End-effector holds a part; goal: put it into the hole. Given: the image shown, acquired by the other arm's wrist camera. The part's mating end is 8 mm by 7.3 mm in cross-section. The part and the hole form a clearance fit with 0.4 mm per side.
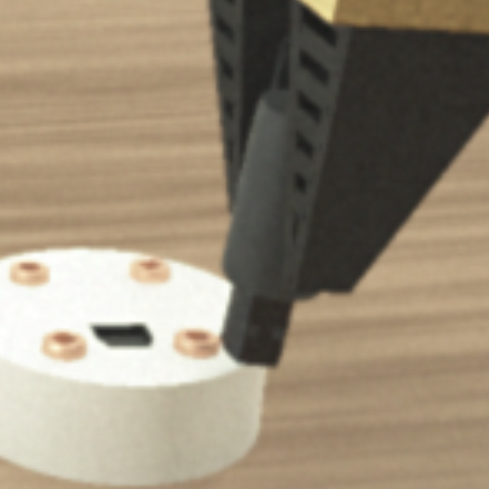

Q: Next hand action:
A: Tilt the part's top 6° left, pivoting on its tip. Turn it 6° counterclockwise, as seen from its top. Shift the part 18 mm left and 6 mm away from the camera. Then push it straight in.

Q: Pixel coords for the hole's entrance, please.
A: [123, 335]

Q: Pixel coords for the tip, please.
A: [251, 354]

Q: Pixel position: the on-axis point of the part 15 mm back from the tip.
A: [274, 261]

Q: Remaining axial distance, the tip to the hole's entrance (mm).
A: 2 mm

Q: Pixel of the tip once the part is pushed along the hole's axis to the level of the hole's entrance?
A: [250, 368]

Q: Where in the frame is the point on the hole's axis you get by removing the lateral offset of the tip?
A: [124, 322]
